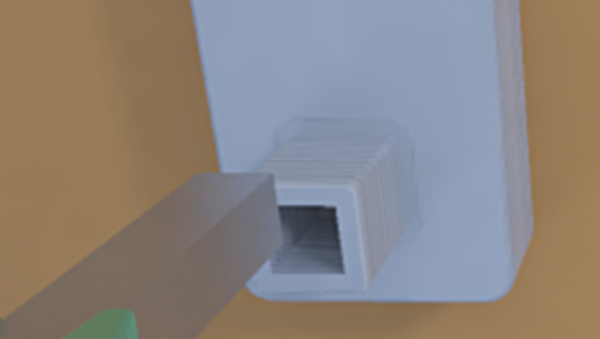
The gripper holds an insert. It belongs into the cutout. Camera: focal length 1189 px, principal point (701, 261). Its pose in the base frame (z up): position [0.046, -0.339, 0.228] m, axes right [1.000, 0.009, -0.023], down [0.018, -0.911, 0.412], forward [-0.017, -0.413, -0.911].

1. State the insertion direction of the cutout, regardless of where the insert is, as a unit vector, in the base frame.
[0.00, 0.00, -1.00]
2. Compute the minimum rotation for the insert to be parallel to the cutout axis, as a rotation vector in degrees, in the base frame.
[3, -1, 0]
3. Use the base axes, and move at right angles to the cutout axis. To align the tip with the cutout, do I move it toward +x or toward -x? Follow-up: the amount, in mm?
+x, 0.4 mm
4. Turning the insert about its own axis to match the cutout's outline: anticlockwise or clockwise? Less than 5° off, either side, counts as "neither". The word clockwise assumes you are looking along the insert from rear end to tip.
neither
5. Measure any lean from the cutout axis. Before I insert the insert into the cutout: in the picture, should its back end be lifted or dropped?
Dropped
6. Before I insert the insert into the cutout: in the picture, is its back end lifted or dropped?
Lifted
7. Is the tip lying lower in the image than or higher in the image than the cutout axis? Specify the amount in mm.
Higher, 11.3 mm
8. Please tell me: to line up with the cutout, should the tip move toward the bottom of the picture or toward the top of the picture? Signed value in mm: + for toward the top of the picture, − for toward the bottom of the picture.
-11.3
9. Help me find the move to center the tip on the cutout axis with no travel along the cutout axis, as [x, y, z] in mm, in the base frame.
[0.4, -11.3, 0.0]
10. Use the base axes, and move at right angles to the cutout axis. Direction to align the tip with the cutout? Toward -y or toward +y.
-y
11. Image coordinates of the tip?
(240, 208)
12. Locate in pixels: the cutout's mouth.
(303, 240)
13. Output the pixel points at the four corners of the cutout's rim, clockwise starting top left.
(260, 205), (335, 205), (345, 274), (271, 274)
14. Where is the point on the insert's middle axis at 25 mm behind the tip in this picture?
(148, 291)
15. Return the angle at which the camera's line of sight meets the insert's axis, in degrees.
28°
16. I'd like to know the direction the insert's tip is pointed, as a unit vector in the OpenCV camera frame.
[0.00, -0.37, 0.93]
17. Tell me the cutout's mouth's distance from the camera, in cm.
16.9 cm
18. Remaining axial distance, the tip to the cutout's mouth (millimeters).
16.9 mm
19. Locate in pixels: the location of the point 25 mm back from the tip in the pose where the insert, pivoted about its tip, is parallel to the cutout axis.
(145, 303)
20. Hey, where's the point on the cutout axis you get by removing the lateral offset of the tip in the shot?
(257, 295)
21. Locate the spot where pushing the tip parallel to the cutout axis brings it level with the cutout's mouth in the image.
(289, 160)
